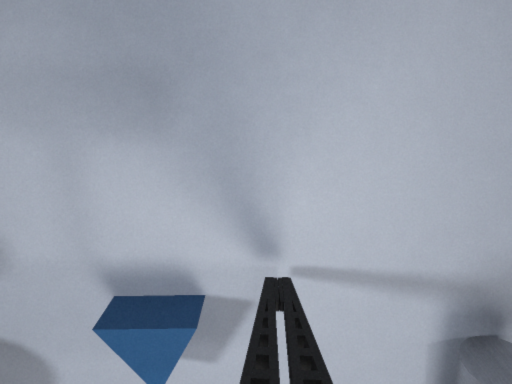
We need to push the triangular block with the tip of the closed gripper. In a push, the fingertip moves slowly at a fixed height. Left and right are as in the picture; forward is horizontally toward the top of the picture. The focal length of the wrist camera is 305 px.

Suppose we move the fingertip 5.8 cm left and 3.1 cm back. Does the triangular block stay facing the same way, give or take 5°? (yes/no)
no

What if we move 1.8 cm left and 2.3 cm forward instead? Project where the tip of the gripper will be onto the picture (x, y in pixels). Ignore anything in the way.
(242, 244)

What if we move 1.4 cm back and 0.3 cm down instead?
(277, 299)

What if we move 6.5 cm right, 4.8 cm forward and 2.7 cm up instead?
(456, 225)

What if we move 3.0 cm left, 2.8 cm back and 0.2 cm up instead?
(221, 326)
